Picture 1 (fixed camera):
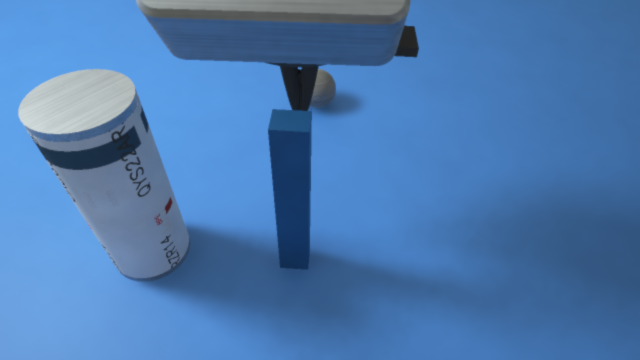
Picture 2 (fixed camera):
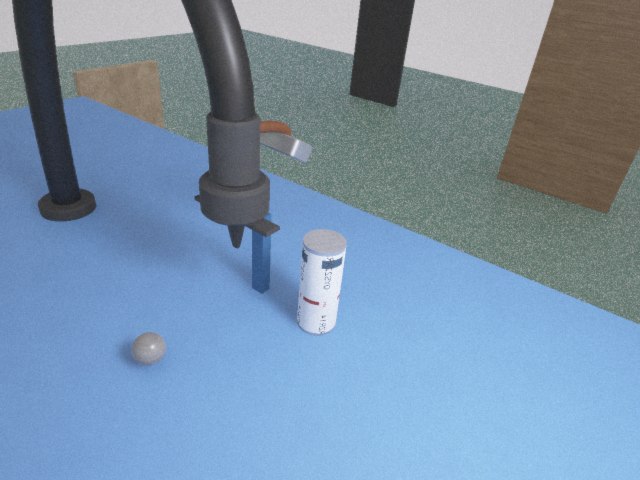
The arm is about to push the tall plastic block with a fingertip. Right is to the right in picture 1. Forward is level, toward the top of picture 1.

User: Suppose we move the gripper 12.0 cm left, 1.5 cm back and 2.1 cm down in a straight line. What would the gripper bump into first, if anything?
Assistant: The can
